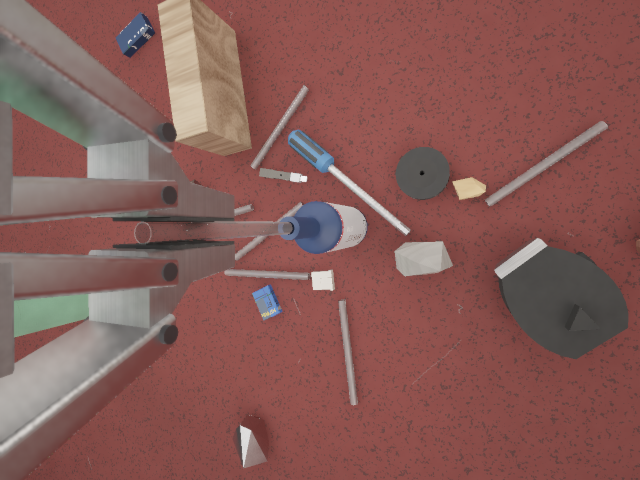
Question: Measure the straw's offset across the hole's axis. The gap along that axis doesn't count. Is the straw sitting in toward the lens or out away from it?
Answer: in
